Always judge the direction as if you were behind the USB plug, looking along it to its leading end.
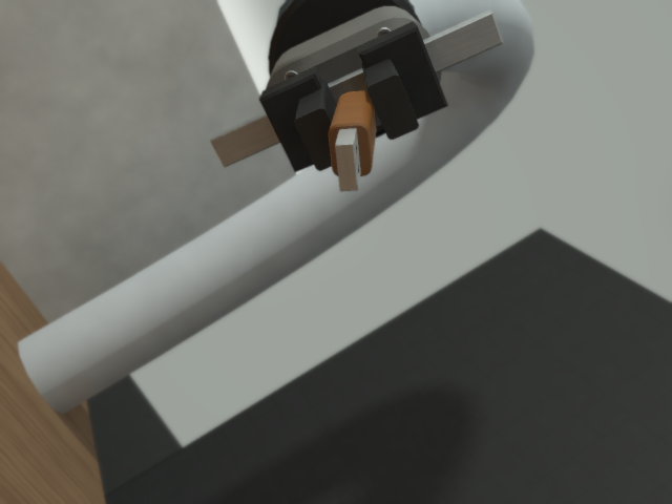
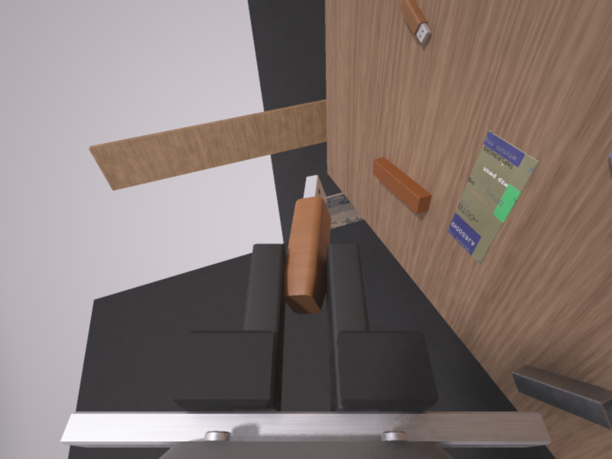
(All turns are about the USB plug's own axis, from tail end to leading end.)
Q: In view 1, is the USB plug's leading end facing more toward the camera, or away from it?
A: Toward
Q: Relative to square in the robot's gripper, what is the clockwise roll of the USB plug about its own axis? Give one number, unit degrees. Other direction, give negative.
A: -18
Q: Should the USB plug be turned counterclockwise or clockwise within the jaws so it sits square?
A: Clockwise
